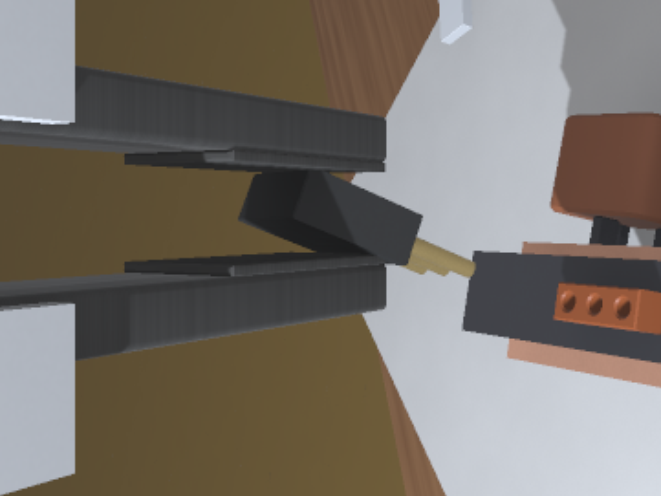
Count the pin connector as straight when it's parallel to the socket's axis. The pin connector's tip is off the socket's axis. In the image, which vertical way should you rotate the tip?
Up
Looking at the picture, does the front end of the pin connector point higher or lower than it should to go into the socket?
lower
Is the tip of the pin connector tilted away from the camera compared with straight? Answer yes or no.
no
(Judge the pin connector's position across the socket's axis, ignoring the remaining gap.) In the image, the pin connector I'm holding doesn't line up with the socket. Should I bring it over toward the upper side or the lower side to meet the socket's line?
lower
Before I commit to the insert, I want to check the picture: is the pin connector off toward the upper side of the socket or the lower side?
It's off toward the upper side in the picture.
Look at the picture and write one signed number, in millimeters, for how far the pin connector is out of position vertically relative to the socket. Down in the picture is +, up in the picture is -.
-1.7 mm
